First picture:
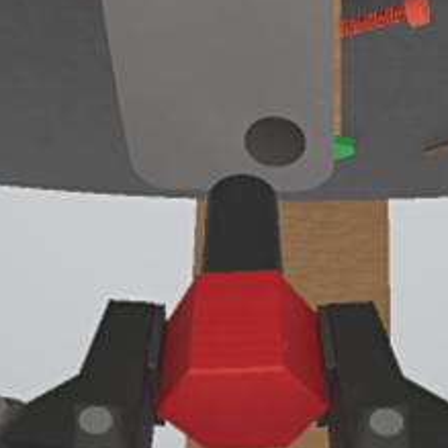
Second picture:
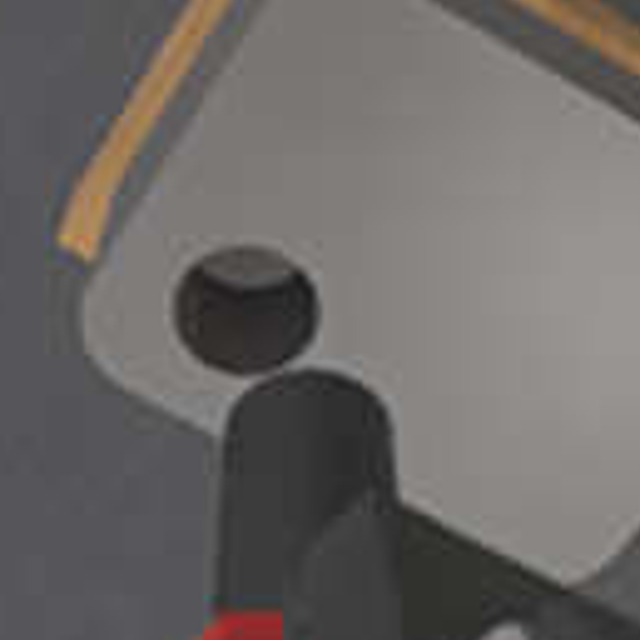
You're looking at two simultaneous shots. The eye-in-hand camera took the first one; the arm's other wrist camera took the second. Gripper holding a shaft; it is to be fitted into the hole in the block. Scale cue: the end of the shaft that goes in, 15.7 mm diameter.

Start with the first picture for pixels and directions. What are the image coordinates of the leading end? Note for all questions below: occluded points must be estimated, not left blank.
(242, 197)

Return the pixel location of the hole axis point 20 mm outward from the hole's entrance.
(269, 190)

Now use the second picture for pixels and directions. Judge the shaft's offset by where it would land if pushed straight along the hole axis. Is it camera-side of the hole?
Yes.

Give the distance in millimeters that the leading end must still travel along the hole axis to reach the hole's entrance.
28 mm

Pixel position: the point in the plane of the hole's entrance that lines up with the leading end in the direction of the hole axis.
(304, 294)

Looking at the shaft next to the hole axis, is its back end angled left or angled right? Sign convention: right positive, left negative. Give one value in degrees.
0

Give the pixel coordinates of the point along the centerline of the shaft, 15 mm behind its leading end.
(310, 528)

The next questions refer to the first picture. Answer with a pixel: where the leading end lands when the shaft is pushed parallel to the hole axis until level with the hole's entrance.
(253, 128)

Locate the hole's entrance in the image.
(275, 142)

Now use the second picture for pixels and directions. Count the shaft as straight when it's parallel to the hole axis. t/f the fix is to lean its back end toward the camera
true

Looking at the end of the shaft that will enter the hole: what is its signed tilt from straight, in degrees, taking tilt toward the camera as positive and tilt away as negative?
7°

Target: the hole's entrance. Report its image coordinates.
(246, 312)

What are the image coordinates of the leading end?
(308, 423)

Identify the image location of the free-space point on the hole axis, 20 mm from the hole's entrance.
(241, 402)

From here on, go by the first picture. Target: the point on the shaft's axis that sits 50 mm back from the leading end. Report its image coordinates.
(241, 373)

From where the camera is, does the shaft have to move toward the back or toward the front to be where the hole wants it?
back

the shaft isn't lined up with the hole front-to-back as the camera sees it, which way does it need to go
back, away from the camera
